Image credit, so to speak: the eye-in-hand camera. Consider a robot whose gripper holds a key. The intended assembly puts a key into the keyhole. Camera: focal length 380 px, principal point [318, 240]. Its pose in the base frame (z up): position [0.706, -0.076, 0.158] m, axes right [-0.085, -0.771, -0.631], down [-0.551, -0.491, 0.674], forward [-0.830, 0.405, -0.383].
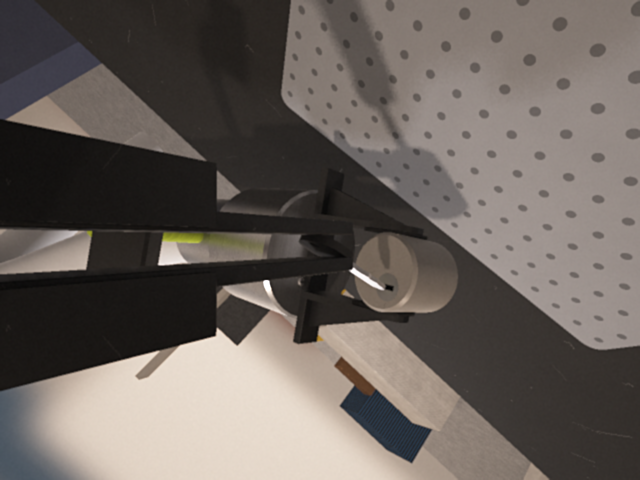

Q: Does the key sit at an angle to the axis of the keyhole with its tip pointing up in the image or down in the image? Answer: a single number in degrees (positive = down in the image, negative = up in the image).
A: +19
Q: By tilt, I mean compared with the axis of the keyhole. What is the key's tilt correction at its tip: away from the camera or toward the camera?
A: The tip needs 4° toward the camera.
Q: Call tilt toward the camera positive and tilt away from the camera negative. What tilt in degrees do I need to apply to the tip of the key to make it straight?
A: +4°
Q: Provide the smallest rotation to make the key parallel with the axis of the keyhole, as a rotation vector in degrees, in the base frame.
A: [10, -17, 0]
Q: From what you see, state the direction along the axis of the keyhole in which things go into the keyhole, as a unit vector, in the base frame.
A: [-0.67, -0.37, -0.64]
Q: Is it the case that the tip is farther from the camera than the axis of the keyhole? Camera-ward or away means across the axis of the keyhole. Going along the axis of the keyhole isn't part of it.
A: no
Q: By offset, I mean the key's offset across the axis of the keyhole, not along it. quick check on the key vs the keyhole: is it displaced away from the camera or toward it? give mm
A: toward the camera, 2 mm
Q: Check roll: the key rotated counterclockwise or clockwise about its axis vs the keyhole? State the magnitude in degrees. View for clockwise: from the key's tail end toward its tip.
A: counterclockwise, 2°
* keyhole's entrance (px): [387, 287]
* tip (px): [382, 287]
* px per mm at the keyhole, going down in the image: 2.1
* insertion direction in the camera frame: [0.75, 0.13, 0.65]
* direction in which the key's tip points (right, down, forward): [0.64, 0.44, 0.63]
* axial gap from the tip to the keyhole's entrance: 6 mm
